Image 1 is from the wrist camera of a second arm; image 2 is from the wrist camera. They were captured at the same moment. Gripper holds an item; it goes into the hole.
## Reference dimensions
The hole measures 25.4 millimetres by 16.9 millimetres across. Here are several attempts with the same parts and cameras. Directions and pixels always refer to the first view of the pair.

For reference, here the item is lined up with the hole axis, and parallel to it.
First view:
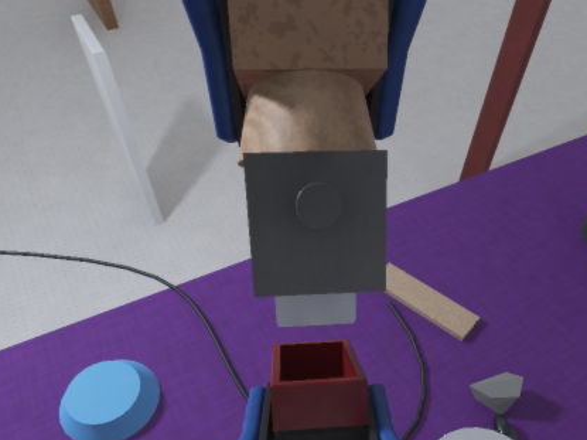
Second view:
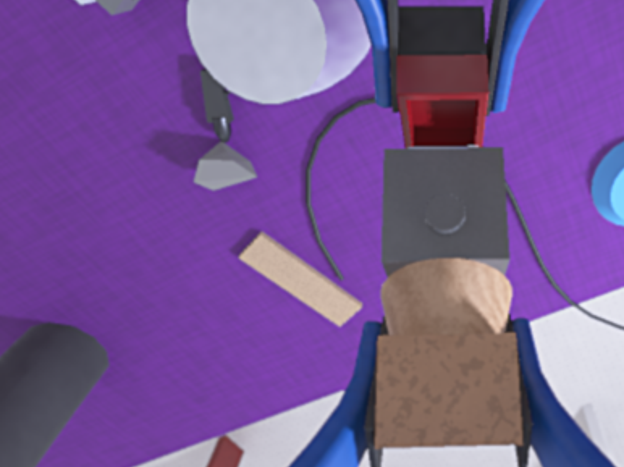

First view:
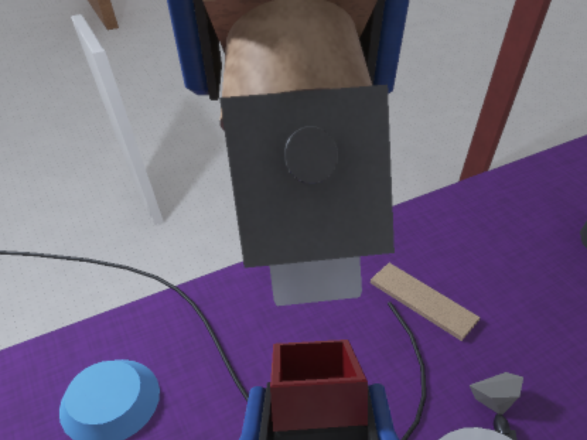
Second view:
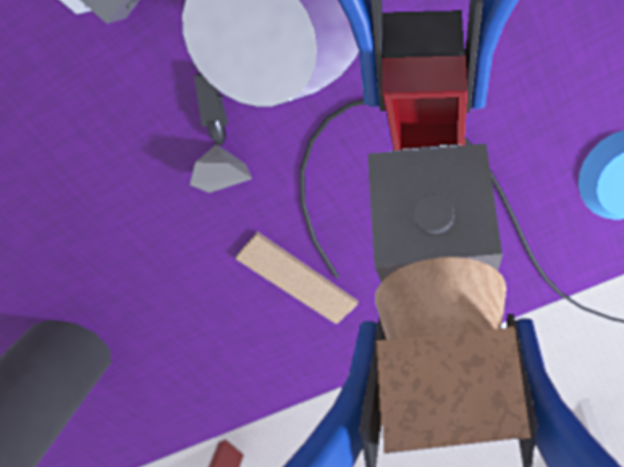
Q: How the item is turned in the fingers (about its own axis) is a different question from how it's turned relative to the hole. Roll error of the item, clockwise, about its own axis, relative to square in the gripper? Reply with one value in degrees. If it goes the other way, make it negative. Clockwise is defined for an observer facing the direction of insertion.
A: 0.0
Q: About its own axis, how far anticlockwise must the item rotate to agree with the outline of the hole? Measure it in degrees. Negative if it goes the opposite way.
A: 0.0
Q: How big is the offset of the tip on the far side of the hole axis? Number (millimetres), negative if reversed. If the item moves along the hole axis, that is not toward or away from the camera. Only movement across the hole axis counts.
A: -8
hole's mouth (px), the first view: (314, 359)

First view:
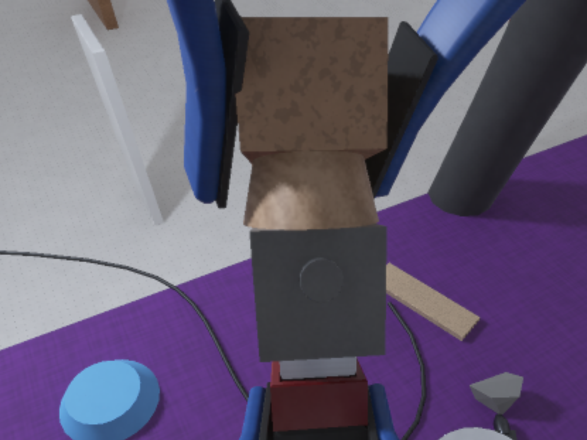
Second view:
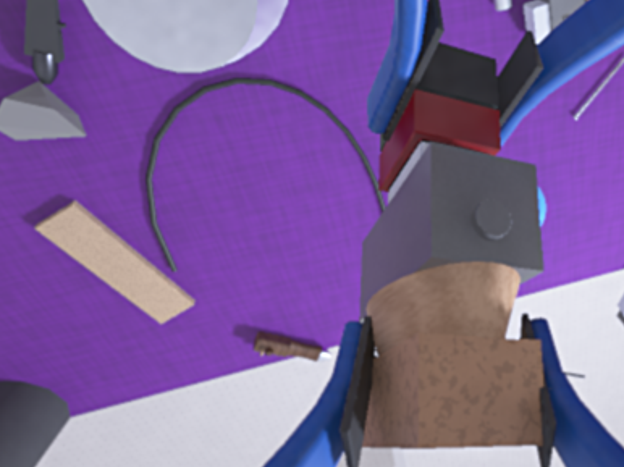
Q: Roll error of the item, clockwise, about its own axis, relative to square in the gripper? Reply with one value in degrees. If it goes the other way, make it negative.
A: 22.5
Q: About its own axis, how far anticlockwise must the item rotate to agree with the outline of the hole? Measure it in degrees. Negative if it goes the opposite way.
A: 0.0
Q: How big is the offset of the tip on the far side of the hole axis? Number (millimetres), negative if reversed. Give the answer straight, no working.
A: 0
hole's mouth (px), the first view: (314, 359)
